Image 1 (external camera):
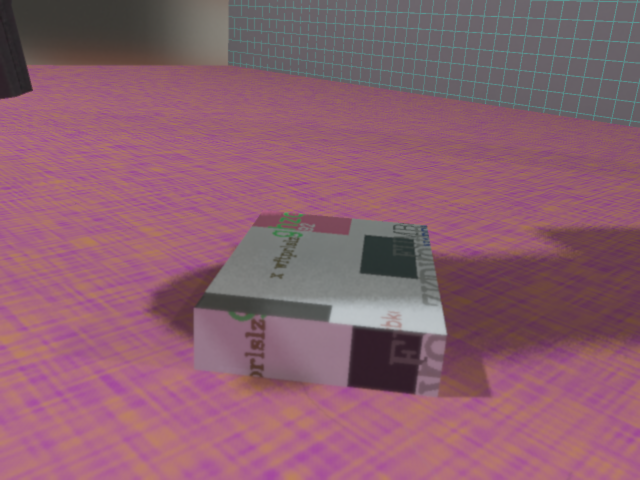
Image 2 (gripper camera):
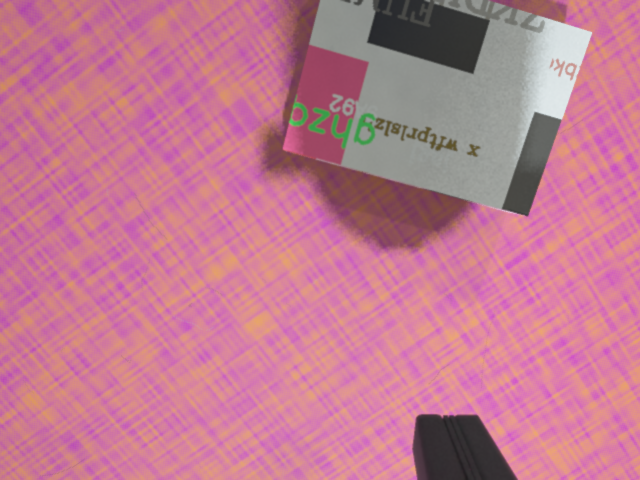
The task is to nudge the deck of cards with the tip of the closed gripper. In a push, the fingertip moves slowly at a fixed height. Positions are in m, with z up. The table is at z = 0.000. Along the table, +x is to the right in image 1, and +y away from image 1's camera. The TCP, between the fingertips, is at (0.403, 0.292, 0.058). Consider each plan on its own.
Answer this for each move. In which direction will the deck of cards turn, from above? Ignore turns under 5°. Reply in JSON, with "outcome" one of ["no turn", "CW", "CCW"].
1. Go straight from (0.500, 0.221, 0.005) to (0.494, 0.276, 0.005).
{"outcome": "no turn"}
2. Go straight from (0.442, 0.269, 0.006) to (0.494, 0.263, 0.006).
{"outcome": "CCW"}
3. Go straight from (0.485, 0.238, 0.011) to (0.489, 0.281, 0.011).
{"outcome": "no turn"}
